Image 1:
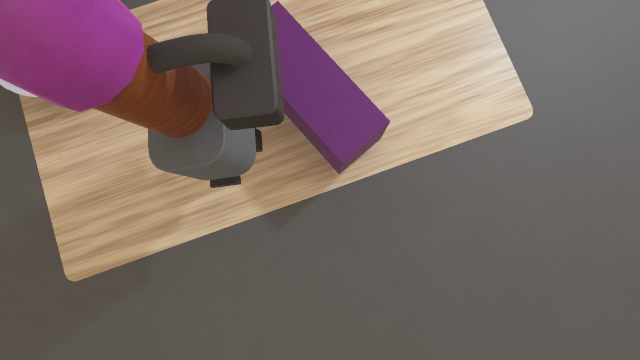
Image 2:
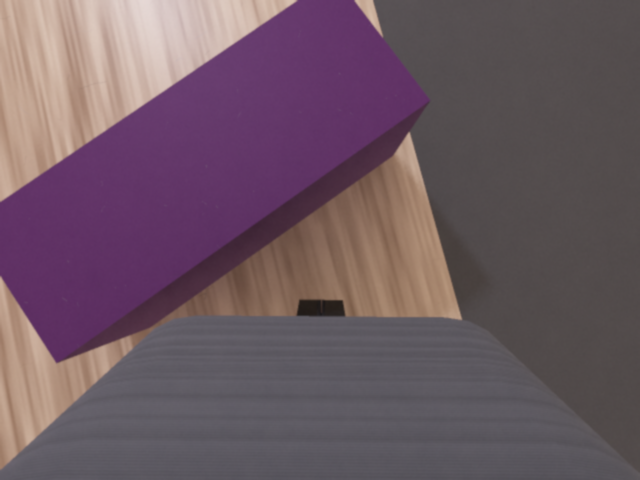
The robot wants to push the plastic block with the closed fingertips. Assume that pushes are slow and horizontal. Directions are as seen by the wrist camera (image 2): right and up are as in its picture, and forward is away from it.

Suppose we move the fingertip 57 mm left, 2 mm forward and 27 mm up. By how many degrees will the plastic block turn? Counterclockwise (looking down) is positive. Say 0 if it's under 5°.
-19
